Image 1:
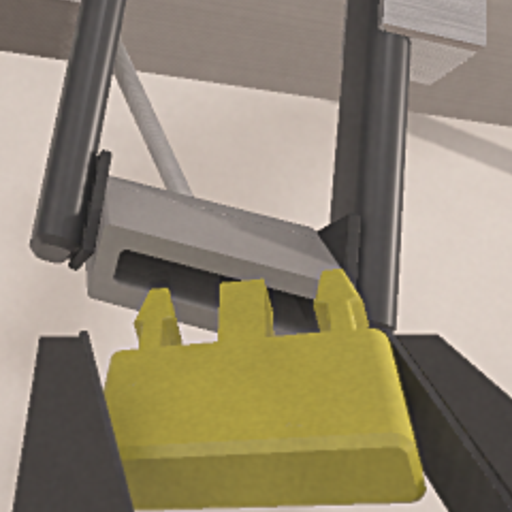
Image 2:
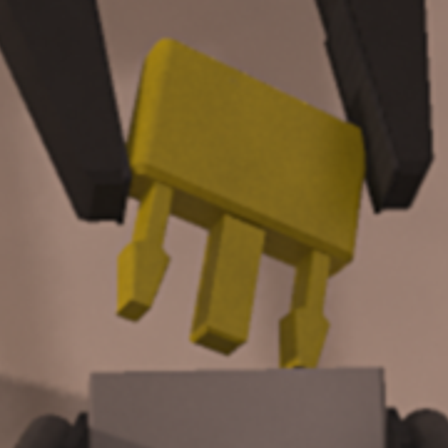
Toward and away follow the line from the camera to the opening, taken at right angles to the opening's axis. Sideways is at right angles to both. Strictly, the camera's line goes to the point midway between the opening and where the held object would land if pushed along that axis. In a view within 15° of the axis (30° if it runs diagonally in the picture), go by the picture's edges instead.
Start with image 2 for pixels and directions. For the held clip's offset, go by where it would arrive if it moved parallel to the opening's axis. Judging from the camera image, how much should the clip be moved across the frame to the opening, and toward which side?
2.5 mm toward the right
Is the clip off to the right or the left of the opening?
It's off to the left.
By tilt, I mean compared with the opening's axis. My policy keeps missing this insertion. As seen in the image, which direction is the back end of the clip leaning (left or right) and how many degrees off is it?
Right, 9 degrees
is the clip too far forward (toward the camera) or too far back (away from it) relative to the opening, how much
too far forward, 2.9 mm
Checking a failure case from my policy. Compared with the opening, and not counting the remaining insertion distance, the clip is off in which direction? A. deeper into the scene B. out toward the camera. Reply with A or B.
B
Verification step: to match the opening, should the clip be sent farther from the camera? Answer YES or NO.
YES
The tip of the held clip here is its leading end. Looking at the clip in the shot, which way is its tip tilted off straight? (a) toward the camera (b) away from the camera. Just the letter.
a
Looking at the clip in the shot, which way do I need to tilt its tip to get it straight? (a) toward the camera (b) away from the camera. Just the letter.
b
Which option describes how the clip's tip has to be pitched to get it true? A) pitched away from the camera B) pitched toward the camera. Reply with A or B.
A
